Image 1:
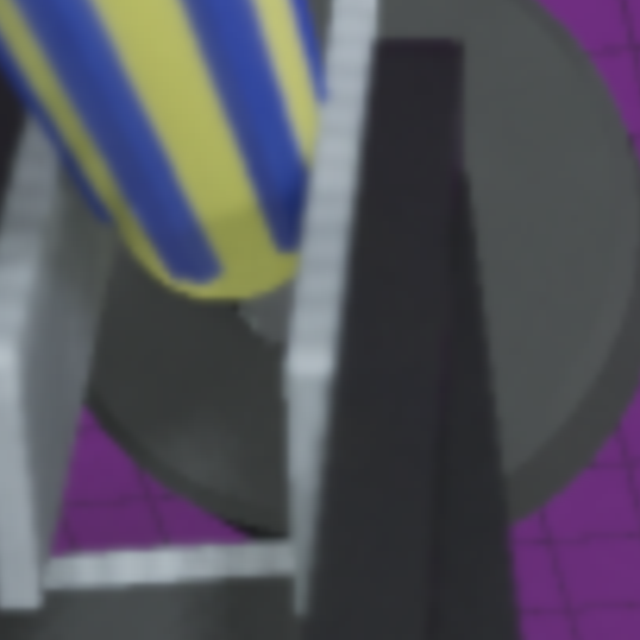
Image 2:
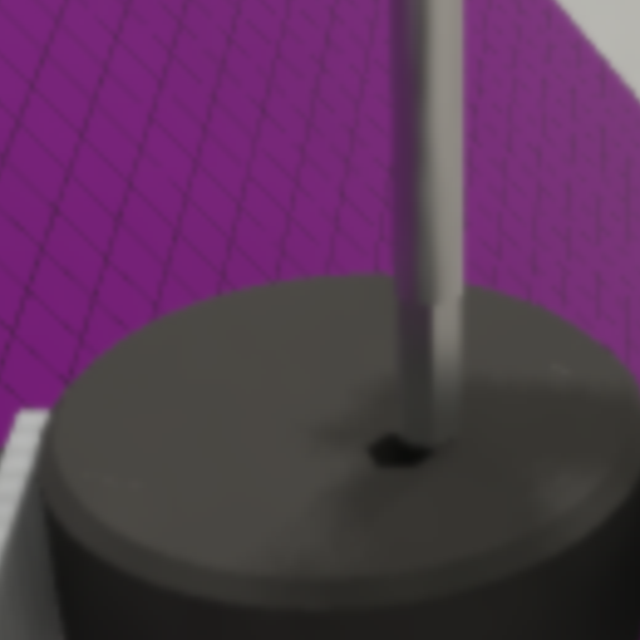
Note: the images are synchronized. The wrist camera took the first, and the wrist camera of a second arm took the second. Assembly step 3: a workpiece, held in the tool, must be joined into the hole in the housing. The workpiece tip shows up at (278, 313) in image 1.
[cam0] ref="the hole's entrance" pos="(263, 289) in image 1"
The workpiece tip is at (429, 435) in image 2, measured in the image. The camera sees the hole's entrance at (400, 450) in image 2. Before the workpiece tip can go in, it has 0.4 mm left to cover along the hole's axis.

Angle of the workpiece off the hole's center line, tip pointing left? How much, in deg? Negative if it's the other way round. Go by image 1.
8

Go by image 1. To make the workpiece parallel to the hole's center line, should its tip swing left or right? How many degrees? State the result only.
8 degrees right

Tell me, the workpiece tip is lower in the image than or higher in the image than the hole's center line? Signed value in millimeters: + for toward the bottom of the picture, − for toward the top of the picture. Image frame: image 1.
1.7

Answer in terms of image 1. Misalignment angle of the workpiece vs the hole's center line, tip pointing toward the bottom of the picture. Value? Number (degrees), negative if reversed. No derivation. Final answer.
-1

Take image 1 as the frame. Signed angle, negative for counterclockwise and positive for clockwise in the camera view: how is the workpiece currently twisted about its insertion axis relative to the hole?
13°

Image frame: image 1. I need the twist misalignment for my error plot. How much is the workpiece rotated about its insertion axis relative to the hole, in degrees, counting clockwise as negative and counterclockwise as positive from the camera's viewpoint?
-13°
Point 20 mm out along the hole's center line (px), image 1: (186, 218)
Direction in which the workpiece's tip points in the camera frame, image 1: [-0.01, 0.21, 0.98]
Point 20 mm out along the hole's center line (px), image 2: (384, 172)
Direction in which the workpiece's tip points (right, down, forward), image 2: [-0.03, 0.89, 0.45]
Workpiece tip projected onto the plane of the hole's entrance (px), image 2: (429, 441)
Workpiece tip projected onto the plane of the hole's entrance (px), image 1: (280, 314)

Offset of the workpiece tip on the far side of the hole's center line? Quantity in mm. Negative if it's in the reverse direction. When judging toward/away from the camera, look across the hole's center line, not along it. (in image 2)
0.9

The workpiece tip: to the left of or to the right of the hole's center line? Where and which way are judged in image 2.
Right

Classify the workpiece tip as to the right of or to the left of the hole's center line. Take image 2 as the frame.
Right
